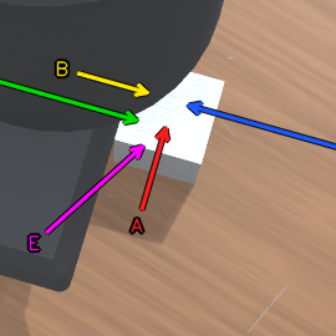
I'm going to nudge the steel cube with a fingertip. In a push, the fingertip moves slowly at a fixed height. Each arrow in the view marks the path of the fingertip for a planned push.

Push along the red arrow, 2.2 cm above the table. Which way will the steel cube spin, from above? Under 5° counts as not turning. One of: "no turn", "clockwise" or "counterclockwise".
no turn
